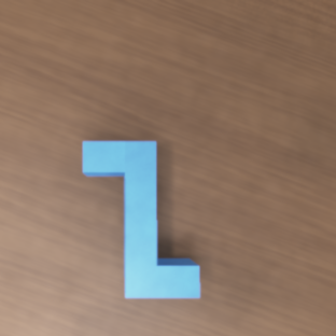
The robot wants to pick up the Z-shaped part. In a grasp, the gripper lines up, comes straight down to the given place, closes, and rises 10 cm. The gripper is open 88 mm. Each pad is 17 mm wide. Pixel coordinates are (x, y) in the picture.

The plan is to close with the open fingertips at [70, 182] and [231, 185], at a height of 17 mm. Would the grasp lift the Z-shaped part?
Yes
